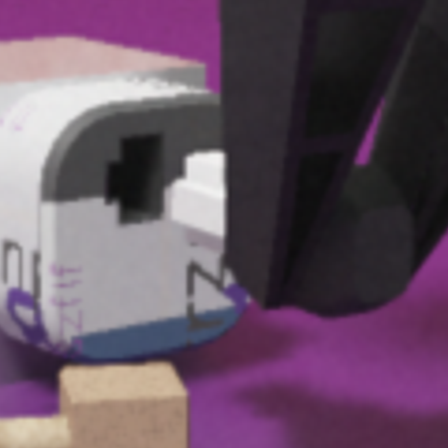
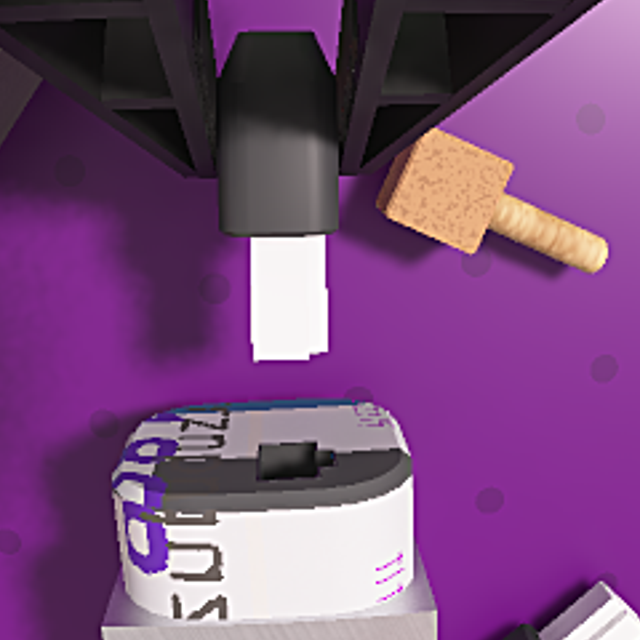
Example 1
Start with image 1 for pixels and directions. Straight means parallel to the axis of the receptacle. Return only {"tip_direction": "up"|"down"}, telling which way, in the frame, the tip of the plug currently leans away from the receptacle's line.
{"tip_direction": "up"}

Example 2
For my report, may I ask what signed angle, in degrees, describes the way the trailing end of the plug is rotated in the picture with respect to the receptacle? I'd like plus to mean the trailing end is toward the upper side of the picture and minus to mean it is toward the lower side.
-2°

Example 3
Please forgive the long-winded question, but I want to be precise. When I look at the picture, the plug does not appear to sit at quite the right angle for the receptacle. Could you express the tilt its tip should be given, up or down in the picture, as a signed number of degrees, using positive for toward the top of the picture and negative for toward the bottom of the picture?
-2°

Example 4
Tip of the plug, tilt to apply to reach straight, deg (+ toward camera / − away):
2°

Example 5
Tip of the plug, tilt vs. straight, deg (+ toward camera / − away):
-2°

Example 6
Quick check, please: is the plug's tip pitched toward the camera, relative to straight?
No
